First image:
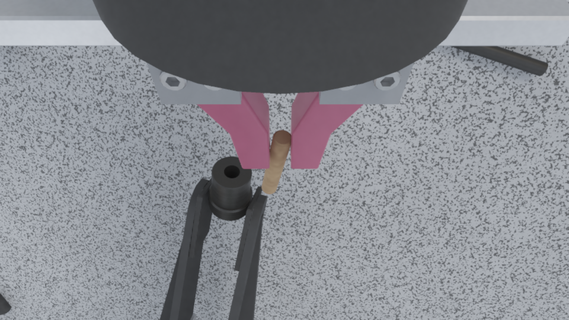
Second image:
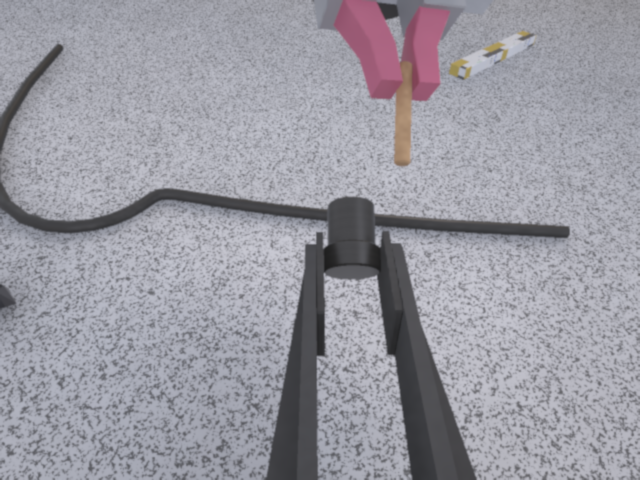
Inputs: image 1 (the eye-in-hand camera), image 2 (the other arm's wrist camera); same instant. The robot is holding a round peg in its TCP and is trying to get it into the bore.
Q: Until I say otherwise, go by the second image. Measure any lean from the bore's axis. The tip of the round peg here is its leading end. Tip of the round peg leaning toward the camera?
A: No
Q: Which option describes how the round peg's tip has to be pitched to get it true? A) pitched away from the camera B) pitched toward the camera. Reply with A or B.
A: B
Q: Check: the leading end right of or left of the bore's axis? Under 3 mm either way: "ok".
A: right
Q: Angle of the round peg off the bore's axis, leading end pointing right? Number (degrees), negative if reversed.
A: -4
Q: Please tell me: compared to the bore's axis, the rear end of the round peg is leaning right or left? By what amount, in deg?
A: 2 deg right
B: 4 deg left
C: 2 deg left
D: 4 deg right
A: D
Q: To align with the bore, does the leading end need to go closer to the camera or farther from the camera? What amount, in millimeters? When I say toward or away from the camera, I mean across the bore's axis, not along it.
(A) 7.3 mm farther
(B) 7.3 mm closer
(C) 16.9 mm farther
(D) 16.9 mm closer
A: A
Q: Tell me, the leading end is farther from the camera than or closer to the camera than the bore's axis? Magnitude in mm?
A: closer, 7.3 mm
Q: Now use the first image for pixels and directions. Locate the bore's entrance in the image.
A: (232, 171)
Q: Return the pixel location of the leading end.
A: (269, 187)
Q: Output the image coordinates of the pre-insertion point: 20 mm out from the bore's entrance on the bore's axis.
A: (233, 139)
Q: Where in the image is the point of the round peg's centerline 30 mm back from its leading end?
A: (280, 147)
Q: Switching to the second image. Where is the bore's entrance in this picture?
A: (351, 205)
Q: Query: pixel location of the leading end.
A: (402, 164)
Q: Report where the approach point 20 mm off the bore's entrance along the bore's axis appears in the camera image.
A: (350, 154)
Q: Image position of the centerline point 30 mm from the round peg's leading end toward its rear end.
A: (404, 80)
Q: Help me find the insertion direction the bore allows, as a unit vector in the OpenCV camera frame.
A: [0.00, 0.95, -0.32]
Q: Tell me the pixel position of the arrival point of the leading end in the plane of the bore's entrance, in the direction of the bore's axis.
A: (403, 194)
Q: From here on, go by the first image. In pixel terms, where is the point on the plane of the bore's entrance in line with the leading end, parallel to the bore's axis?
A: (265, 203)
